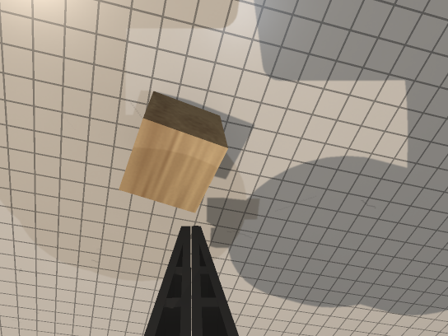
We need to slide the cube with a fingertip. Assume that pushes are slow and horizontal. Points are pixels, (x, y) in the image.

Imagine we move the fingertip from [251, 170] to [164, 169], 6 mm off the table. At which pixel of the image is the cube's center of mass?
[173, 149]

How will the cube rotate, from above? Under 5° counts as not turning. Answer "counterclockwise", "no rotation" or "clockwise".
clockwise
